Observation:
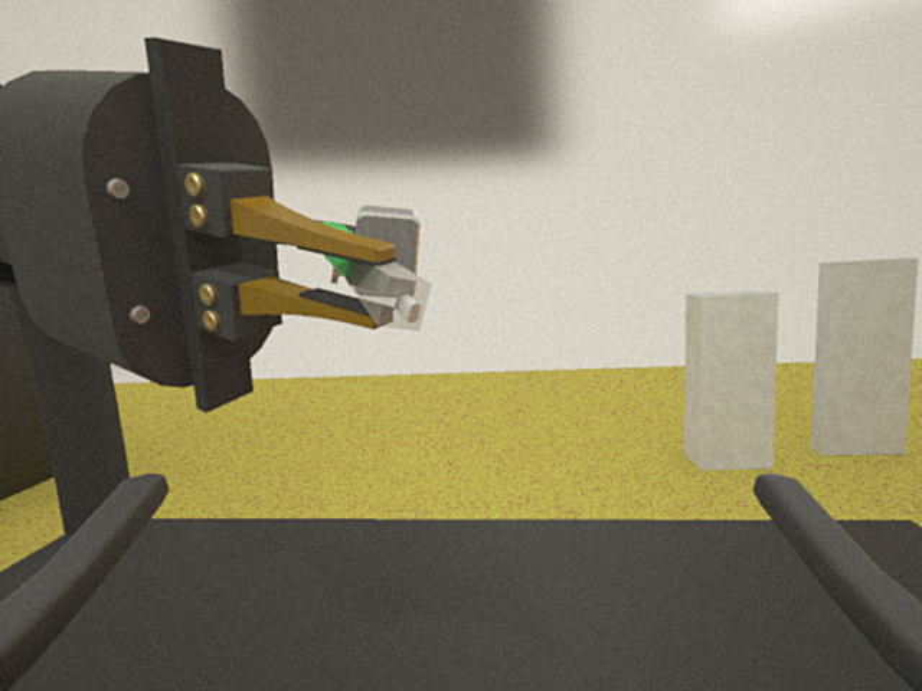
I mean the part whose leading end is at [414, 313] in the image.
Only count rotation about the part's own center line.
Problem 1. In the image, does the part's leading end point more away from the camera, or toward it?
toward
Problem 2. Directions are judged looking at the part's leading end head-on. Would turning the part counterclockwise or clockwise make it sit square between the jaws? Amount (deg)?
counterclockwise, 13°
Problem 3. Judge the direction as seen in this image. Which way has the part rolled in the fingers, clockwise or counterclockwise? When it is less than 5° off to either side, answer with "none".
clockwise
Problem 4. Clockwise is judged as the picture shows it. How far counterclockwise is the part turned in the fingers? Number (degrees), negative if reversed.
-13
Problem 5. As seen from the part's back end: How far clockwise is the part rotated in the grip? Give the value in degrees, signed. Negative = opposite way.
-13
